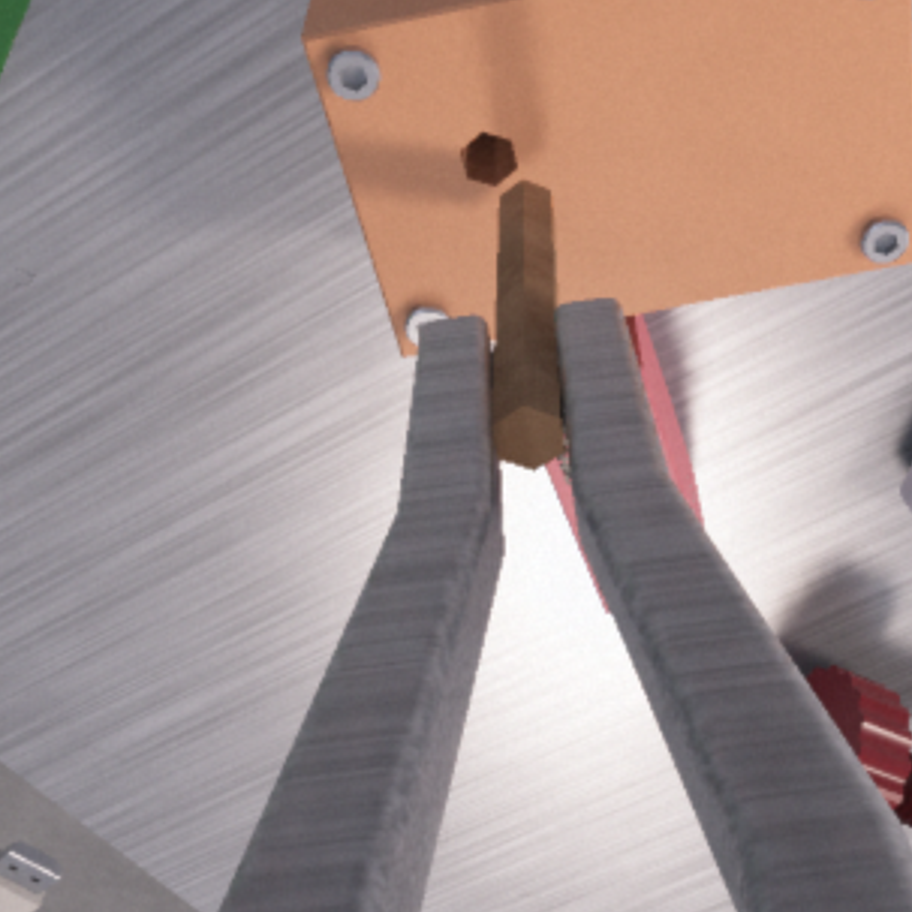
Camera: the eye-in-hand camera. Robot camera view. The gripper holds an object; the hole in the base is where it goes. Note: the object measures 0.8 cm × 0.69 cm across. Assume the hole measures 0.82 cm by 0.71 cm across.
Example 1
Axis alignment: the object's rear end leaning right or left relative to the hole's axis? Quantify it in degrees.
1 deg left
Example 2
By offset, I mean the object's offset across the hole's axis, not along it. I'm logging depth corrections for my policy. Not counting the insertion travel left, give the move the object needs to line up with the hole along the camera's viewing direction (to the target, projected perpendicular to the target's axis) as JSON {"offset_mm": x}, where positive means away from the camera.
{"offset_mm": -4}
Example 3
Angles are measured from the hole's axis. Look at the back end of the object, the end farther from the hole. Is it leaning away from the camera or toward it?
Toward it
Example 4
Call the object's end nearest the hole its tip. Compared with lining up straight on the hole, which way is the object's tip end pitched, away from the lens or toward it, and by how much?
Away from the lens, 4°
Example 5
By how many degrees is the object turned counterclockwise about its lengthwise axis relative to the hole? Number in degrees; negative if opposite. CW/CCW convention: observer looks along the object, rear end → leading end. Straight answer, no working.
-4
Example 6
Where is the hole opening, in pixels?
[489, 159]
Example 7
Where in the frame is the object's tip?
[527, 206]
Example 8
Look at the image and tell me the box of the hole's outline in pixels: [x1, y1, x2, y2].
[460, 132, 517, 185]
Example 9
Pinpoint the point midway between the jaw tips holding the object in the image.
[525, 346]
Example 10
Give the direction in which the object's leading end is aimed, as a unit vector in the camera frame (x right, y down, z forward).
[-0.04, -0.57, 0.82]
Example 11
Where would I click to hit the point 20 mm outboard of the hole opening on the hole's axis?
[489, 230]
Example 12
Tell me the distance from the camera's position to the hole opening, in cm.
19.9 cm
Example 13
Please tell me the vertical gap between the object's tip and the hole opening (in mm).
7
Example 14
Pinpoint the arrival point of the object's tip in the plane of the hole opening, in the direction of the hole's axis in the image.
[525, 183]
